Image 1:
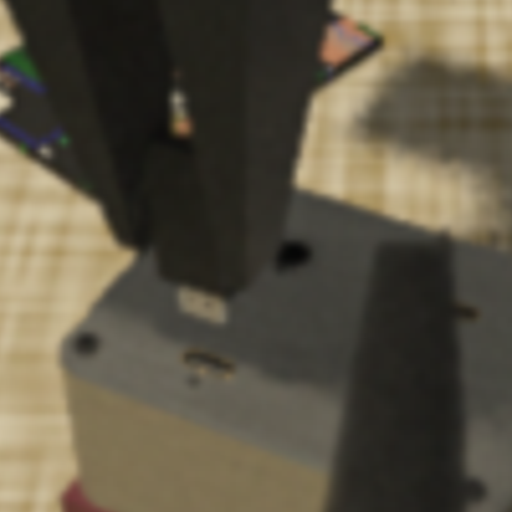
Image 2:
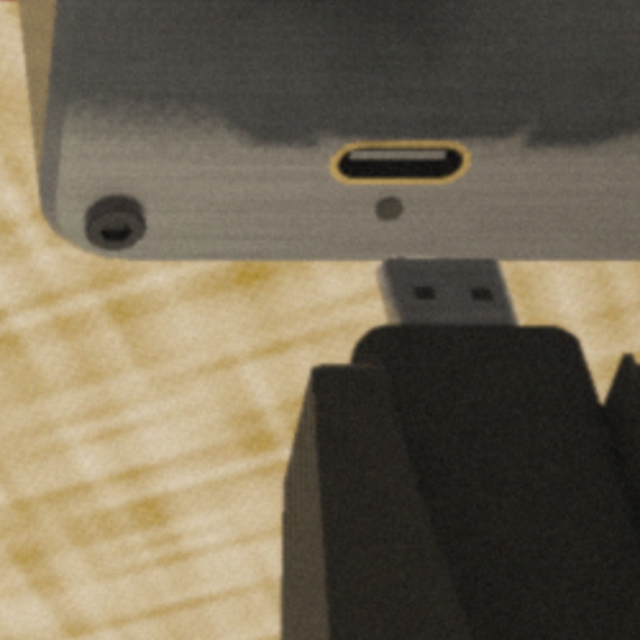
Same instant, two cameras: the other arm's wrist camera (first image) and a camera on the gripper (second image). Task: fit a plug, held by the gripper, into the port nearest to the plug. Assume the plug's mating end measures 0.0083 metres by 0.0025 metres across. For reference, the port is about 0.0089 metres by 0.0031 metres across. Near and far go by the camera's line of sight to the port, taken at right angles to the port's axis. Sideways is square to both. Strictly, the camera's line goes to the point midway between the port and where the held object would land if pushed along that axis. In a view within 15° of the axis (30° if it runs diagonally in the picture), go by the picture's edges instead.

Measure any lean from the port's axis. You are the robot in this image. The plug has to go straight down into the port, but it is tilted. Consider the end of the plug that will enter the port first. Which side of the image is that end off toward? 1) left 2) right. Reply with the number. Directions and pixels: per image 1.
2
